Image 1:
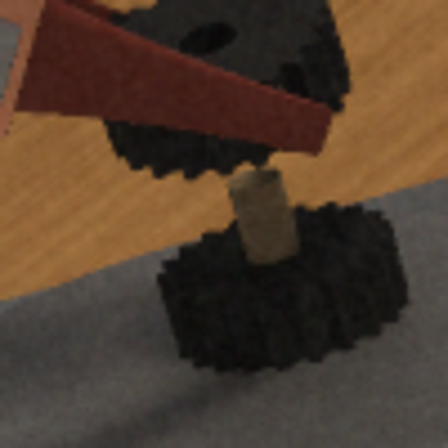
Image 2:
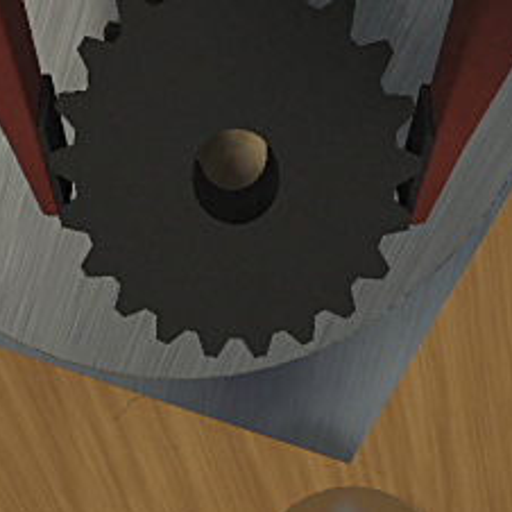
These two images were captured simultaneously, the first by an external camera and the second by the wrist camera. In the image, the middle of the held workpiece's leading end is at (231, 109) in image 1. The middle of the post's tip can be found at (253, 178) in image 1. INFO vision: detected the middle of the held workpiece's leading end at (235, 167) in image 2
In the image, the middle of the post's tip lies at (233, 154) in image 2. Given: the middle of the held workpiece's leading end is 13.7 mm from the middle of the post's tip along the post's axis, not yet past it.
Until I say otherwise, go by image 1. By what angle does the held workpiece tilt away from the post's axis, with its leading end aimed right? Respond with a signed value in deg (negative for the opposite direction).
+3
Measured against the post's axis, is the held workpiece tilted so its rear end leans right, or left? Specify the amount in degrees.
3° left
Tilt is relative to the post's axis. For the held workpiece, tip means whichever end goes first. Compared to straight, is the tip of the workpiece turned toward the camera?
No
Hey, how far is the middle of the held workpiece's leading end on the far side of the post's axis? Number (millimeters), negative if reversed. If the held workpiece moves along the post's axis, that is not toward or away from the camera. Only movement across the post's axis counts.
-1.9
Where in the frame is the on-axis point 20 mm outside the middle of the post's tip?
(223, 71)
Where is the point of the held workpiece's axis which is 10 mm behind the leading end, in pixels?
(214, 59)
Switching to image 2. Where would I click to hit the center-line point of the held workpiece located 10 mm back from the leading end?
(235, 174)
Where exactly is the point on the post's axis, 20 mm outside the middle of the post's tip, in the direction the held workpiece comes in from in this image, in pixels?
(253, 188)
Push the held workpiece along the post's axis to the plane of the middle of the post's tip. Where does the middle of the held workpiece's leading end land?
(223, 145)
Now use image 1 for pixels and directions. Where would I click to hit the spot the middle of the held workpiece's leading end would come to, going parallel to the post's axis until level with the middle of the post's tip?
(252, 182)
